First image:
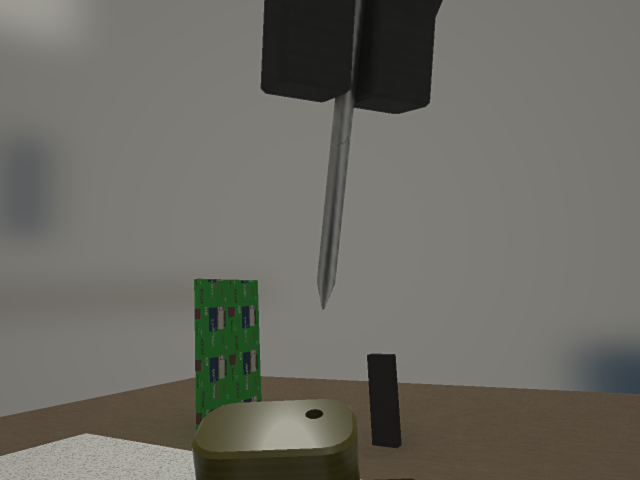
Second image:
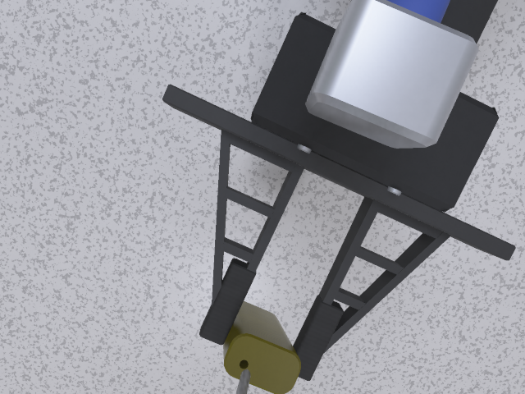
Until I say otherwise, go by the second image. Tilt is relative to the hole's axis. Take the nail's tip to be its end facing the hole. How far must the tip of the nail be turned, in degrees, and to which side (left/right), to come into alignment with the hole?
9 degrees, left
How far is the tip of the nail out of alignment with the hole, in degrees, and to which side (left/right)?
9 degrees, right
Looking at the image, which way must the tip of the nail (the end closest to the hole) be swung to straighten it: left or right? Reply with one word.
left
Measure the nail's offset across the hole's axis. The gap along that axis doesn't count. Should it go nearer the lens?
No
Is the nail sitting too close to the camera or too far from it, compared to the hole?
Too close
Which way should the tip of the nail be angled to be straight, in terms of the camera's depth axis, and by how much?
Toward the camera, 4°
